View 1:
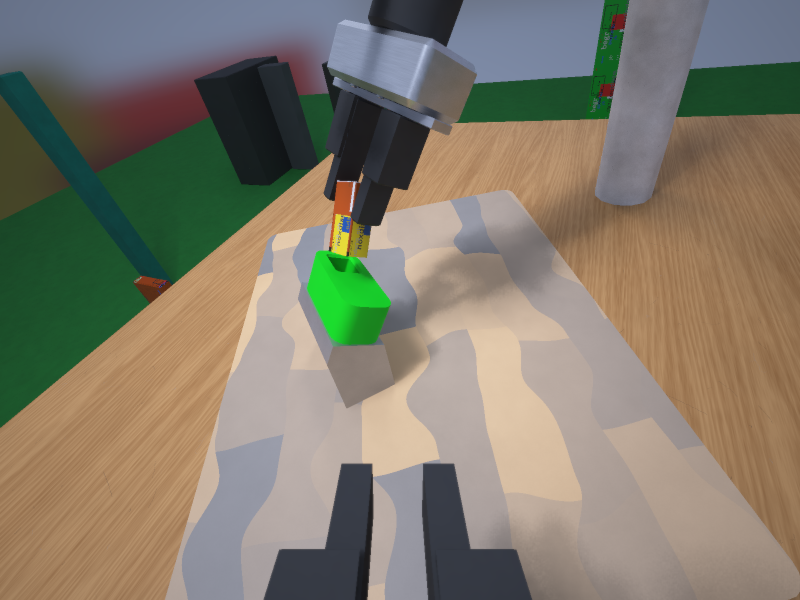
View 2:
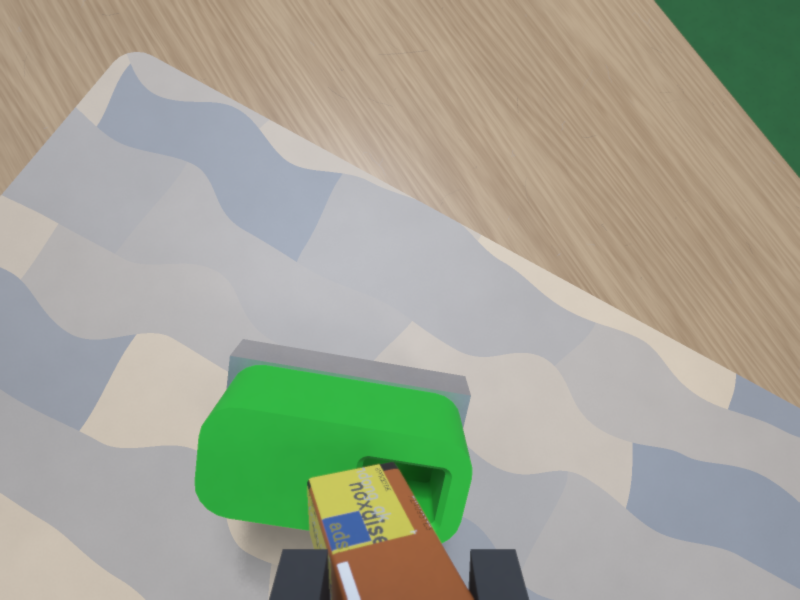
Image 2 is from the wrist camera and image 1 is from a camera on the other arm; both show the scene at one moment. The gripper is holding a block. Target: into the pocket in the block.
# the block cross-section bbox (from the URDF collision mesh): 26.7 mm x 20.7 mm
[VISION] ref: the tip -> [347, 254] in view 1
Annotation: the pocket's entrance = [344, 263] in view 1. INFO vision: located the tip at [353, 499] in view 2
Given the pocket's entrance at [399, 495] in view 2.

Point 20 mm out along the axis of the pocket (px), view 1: [350, 242]
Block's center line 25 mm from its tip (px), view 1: [351, 223]
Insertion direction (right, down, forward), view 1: [-0.33, 0.84, 0.44]
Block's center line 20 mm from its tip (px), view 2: [372, 546]
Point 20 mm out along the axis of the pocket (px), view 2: [400, 536]
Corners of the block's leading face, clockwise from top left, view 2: [306, 478], [396, 461], [395, 517], [309, 537]
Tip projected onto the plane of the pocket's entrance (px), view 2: [356, 468]
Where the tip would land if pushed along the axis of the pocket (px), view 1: [342, 271]

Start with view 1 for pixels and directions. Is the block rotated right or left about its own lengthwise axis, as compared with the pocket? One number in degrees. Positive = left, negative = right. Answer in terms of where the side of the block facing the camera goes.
-10

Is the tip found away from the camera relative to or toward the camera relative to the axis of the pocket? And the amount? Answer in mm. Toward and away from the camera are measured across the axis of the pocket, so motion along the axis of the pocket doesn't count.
17.2 mm toward

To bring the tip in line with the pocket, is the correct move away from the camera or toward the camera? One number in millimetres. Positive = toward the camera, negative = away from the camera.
-17.2

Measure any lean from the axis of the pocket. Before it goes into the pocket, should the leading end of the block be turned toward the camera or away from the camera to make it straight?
away

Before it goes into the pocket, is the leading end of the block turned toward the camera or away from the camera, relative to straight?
toward

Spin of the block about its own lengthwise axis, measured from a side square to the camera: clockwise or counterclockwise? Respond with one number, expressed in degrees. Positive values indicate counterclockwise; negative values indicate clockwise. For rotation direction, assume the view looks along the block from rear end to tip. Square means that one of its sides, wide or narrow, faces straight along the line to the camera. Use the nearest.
35

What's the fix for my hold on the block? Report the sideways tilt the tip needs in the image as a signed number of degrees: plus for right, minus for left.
-9°

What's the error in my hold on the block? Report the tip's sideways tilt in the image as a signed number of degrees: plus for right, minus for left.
9°
